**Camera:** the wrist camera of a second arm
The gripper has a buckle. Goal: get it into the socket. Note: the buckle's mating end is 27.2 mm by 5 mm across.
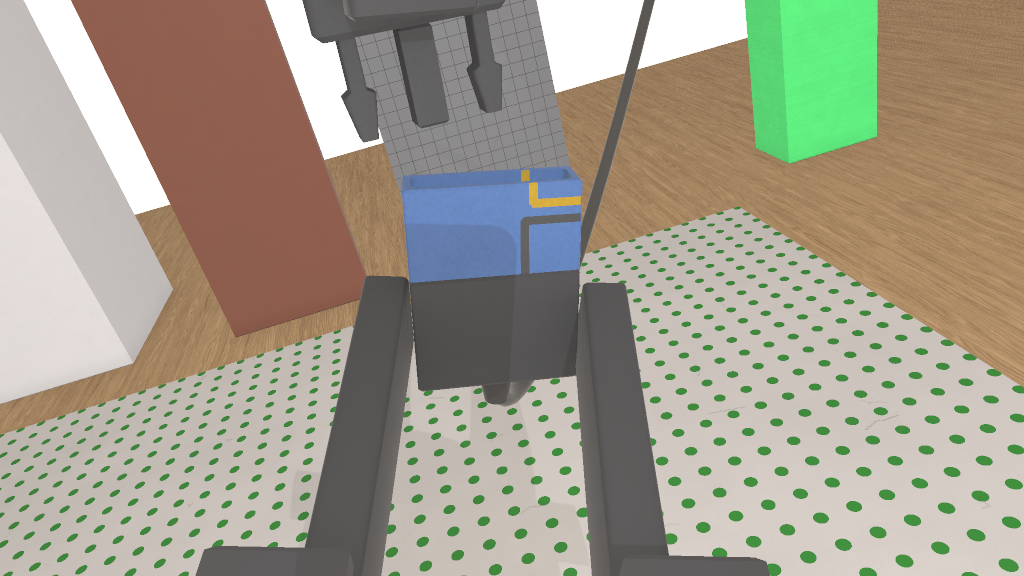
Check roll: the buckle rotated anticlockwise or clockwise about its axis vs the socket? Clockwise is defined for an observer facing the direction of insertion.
anticlockwise
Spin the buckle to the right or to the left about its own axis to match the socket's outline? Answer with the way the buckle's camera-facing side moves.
left
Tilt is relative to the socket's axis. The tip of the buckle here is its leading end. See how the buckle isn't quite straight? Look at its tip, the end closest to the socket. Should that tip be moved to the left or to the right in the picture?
Left
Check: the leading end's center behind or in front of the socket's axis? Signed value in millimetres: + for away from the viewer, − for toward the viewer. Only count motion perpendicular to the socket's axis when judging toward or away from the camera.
-0.2
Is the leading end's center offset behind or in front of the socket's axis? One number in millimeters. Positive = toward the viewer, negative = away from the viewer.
0.2
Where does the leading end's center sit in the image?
(431, 123)
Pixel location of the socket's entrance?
(490, 177)
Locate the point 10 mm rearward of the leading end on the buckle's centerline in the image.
(419, 63)
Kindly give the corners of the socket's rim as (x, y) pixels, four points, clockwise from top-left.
(408, 177), (565, 167), (573, 178), (410, 188)
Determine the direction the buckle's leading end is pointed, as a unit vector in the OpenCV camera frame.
[0.15, 0.88, 0.45]
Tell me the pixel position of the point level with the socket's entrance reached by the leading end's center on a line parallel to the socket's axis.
(434, 179)
